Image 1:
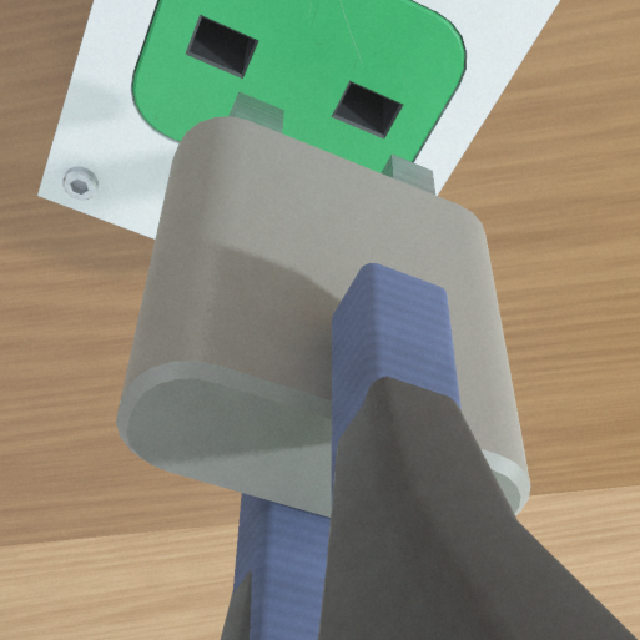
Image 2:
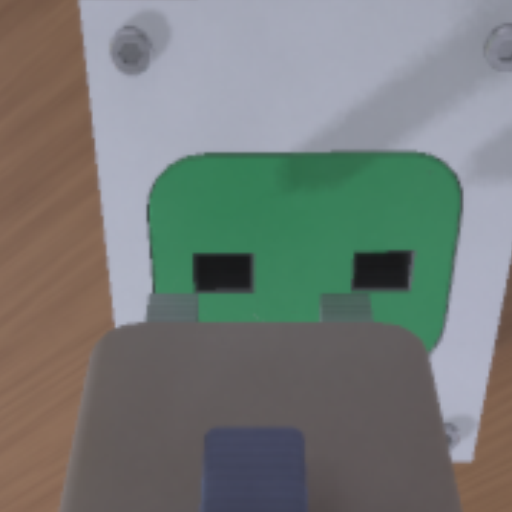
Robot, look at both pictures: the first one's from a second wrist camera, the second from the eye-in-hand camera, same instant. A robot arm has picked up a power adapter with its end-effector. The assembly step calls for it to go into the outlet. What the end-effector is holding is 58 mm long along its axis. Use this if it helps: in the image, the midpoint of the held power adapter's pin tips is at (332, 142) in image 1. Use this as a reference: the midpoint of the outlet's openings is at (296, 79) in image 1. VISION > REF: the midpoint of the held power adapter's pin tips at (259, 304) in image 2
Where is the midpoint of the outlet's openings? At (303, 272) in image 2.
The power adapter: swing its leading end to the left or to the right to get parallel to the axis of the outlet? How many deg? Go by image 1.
right, 1°
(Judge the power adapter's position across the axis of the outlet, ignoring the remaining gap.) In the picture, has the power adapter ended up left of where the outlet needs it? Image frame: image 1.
No
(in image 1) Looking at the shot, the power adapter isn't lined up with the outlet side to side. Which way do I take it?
Left
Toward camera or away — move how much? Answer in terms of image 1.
3.2 mm toward the camera.
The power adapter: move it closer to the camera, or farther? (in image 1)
Closer
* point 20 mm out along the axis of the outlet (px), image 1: (287, 156)
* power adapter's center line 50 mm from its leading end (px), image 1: (331, 410)
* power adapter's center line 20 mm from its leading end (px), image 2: (259, 395)
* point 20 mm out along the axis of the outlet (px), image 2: (312, 353)
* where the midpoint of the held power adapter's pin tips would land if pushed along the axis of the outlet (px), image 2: (256, 265)
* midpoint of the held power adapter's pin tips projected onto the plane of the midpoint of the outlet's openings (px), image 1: (334, 104)
